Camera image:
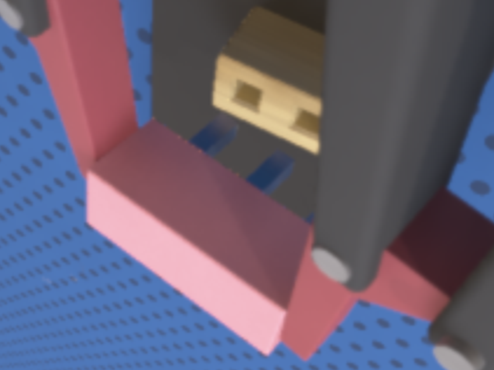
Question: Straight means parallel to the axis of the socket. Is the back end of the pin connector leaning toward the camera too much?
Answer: Yes

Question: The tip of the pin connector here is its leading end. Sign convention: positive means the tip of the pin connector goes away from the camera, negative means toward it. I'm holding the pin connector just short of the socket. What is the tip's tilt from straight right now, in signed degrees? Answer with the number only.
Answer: 4

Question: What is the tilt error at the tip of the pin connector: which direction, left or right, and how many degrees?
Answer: Right, 11°
